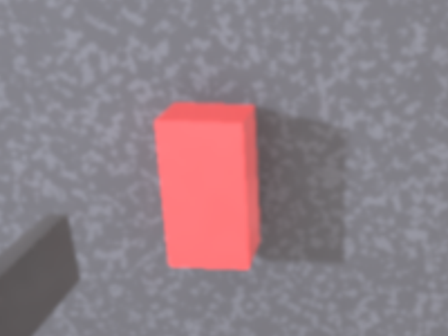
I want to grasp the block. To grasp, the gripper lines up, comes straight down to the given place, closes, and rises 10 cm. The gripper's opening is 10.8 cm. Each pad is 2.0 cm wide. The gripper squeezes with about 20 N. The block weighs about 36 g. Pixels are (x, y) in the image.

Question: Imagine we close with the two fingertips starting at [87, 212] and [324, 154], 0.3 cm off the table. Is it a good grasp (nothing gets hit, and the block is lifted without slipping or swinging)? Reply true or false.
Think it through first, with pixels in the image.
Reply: Way in: clear.
The fingers overlap it by 1.6 cm from their tips.
Width at the pads: 3.8 cm
Once gripped, the pads press on it head-on.
Weight: about 36 g
Center of mass: [211, 185], 0.1 cm horizontally from the middle of where it's gripped
The pads can hold that.
Answer: true
